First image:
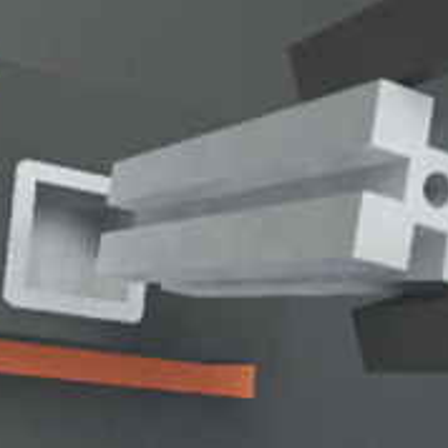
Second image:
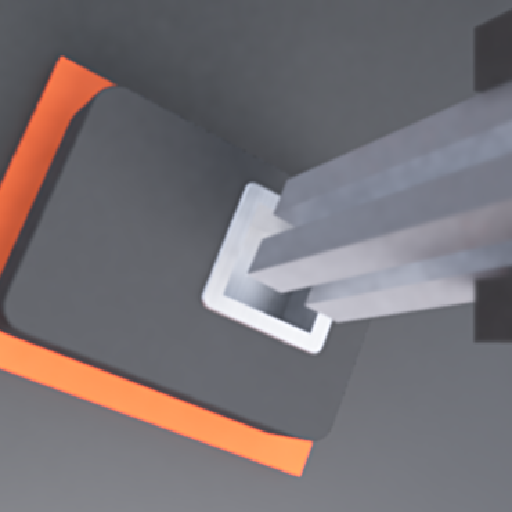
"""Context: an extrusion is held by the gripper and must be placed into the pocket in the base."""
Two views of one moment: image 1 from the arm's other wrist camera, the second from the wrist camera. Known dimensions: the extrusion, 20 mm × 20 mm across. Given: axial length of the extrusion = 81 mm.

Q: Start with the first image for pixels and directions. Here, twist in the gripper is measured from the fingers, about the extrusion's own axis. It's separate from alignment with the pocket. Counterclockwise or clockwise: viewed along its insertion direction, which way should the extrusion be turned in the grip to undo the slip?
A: It should be turned counterclockwise in the grip.

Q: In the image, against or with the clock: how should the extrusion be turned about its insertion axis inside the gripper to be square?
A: against the clock

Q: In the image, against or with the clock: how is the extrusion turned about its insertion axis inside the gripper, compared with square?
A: with the clock

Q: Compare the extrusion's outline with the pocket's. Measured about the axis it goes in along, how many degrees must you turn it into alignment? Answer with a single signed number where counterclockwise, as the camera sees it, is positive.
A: +3 degrees

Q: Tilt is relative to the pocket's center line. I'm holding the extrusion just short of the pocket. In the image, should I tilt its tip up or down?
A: Down

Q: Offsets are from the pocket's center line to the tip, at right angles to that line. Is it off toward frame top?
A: No

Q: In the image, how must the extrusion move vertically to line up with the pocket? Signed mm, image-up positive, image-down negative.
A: +1.7 mm

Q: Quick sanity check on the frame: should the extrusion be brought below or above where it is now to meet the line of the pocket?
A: Above

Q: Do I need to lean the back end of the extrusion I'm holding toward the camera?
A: No.

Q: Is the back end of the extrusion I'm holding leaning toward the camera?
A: Yes.

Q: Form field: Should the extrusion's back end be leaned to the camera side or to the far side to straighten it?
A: The back end should be leaned 2° to the far side.

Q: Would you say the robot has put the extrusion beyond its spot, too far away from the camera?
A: Yes

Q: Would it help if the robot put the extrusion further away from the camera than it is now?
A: No

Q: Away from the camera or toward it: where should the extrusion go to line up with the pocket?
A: Toward it
